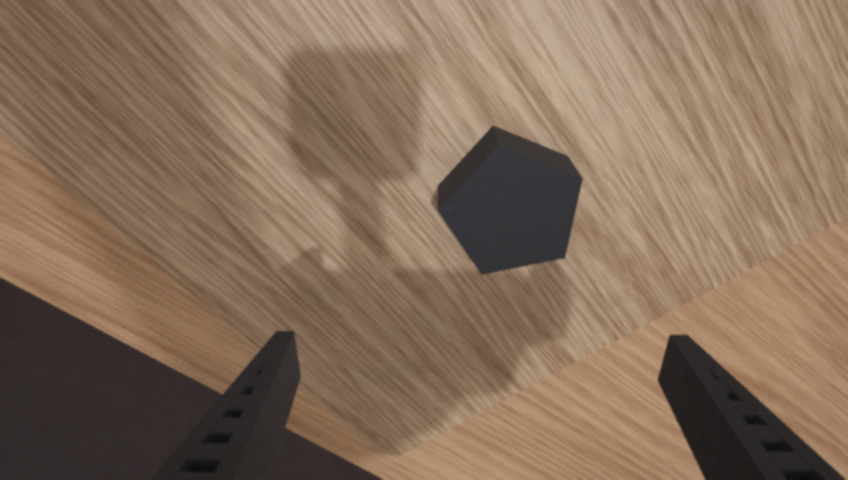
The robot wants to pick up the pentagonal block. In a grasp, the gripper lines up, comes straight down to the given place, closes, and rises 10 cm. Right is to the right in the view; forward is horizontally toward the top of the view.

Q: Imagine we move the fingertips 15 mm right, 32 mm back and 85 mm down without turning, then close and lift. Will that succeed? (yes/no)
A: no
